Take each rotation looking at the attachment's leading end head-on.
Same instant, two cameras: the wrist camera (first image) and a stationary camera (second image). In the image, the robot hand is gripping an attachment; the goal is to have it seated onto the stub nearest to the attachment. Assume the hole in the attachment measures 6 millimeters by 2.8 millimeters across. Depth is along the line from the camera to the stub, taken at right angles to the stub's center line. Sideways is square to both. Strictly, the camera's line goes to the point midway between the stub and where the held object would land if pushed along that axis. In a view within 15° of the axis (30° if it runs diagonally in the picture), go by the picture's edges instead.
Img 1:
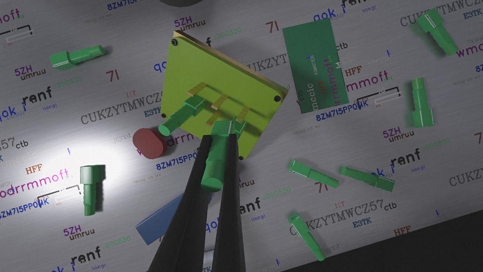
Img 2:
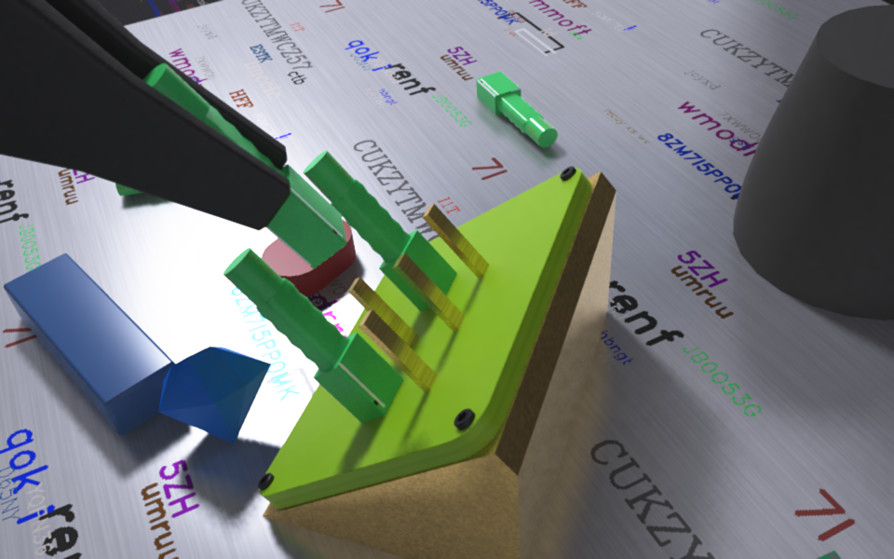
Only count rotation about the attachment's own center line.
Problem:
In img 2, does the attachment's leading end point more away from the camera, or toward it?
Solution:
away
